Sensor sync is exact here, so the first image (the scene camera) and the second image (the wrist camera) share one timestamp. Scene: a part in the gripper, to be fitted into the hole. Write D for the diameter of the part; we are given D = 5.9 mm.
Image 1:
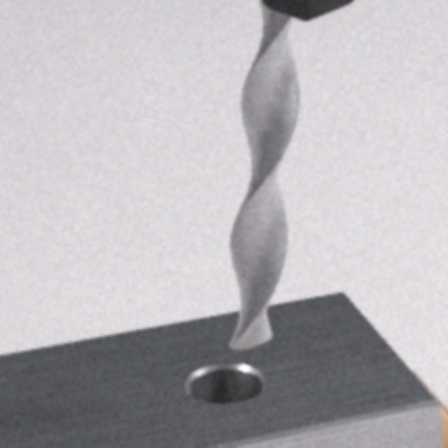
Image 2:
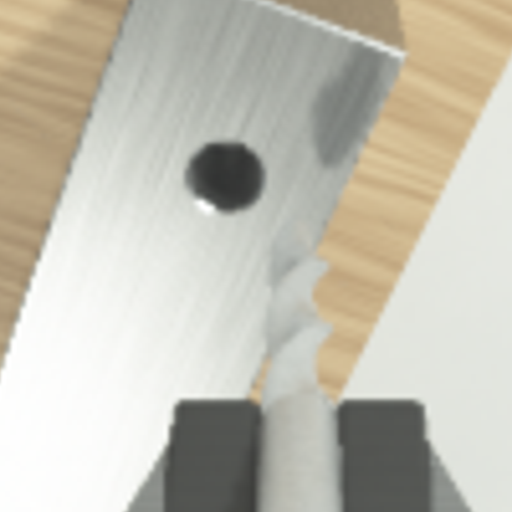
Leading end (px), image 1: [250, 340]
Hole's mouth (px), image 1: [226, 383]
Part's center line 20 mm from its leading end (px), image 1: [265, 154]
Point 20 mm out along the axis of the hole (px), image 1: [223, 209]
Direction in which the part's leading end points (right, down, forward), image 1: [-0.10, 0.97, 0.21]
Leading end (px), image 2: [298, 242]
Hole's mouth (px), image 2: [225, 177]
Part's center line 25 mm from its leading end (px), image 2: [298, 346]
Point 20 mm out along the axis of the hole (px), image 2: [214, 265]
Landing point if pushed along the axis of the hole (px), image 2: [298, 204]
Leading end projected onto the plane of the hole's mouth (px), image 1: [251, 419]

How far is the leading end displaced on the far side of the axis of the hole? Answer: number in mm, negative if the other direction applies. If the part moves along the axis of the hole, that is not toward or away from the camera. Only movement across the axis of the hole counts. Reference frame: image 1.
-7.8

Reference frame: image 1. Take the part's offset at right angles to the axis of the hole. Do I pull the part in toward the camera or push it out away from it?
Push it out away from the camera, 7.8 mm.

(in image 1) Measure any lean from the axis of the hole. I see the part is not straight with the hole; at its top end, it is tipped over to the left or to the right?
It is tipped to the right.

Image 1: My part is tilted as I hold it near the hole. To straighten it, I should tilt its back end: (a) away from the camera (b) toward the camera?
b

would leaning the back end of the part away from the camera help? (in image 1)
no

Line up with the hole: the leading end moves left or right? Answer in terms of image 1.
Left
